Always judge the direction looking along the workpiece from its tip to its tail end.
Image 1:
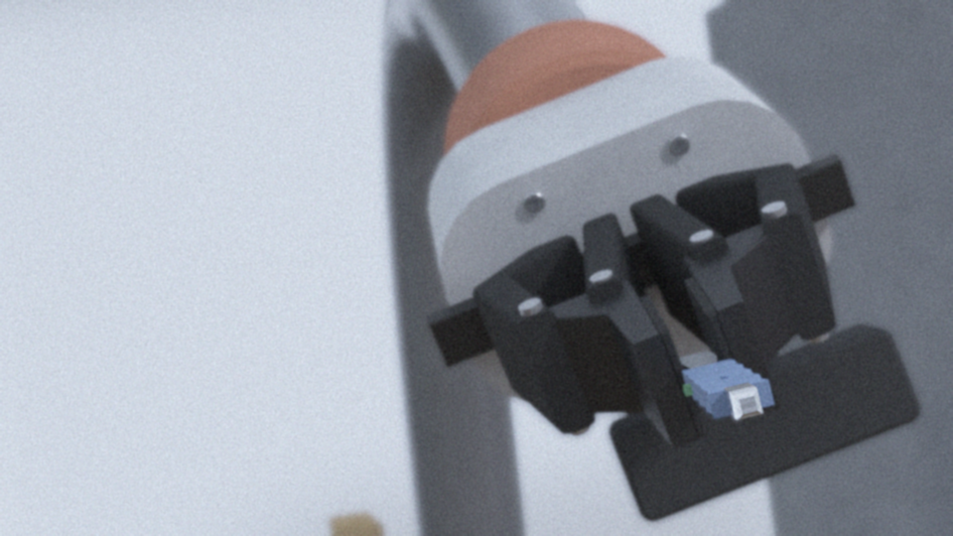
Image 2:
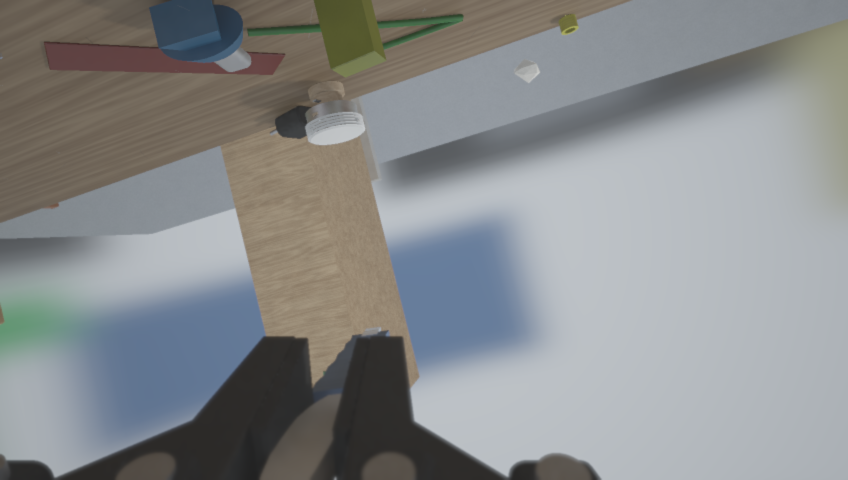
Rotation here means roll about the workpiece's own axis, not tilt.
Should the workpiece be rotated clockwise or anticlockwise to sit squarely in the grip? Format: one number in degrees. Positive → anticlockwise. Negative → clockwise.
8
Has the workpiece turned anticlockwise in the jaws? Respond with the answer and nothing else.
No
